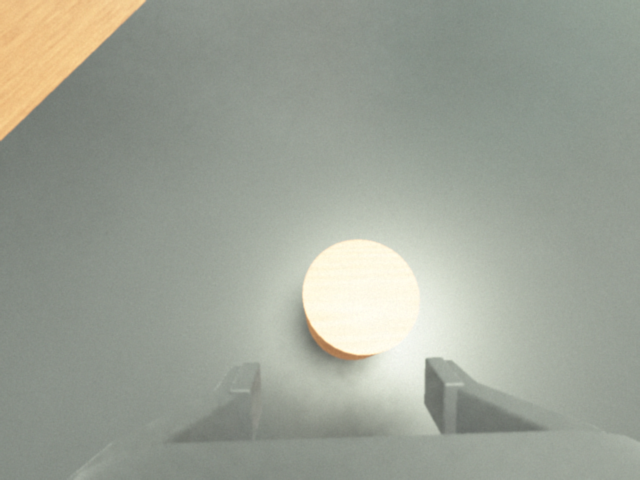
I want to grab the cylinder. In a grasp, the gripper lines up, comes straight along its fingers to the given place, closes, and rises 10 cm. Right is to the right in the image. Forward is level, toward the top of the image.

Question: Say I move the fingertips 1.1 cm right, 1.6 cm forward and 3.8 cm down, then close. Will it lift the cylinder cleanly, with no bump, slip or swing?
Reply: No.
